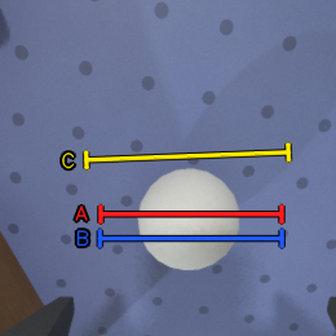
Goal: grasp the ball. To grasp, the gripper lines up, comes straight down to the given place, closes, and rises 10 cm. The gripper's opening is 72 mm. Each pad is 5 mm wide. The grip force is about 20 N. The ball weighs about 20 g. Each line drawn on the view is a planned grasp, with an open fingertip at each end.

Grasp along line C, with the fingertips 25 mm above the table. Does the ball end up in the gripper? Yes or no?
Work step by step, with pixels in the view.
Open fingertips: (86, 160) and (288, 152)
Way in: clear.
Between the pads: nothing. They close 4 mm to the side of it.
Answer: No
